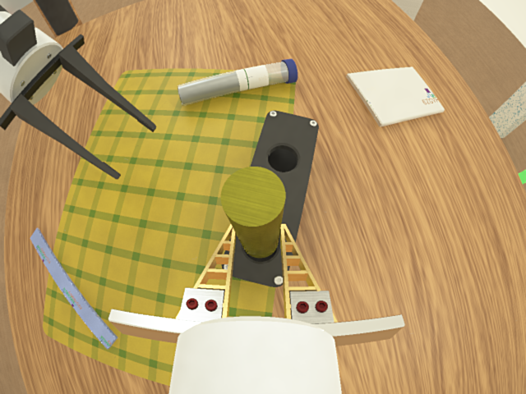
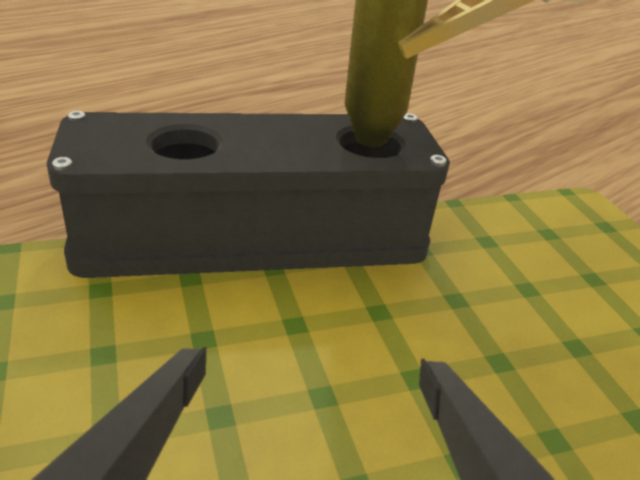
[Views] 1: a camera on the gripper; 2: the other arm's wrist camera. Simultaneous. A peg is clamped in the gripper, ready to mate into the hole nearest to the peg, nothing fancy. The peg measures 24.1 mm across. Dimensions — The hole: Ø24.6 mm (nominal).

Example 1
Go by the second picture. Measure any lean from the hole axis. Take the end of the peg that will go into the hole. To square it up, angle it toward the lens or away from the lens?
Toward the lens
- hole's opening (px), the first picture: (260, 244)
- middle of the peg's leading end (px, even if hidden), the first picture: (260, 244)
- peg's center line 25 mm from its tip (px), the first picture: (259, 236)
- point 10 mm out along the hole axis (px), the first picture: (261, 242)
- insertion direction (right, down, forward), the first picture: [-0.02, 0.34, 0.94]
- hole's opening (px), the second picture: (370, 140)
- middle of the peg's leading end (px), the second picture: (371, 138)
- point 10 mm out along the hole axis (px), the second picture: (374, 117)
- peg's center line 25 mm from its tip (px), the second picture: (379, 79)
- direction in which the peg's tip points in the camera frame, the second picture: [-0.07, 0.76, 0.64]
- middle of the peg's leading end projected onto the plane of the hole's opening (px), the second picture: (370, 140)
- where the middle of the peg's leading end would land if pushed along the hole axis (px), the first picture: (260, 244)
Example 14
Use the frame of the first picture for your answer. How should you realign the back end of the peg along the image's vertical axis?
Tilt it down
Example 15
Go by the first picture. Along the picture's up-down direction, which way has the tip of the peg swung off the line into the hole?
Downward
